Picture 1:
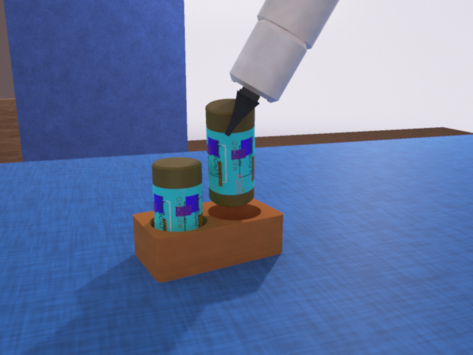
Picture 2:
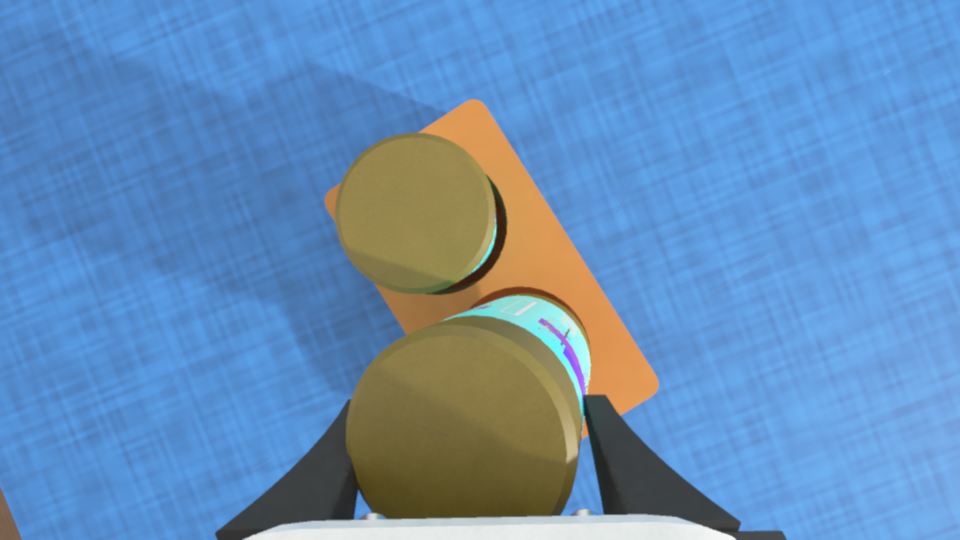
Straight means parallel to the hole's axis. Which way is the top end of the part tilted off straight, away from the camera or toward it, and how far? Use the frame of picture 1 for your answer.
Toward the camera, 11 degrees
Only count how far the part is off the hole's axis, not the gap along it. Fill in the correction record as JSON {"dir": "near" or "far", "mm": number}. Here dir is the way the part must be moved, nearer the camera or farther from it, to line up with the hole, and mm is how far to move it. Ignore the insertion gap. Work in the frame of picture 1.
{"dir": "near", "mm": 1.8}
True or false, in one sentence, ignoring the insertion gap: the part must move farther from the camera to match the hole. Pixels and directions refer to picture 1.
False, it must not move farther from the camera.
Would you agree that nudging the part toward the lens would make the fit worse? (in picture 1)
No
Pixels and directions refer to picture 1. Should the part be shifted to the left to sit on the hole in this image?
No
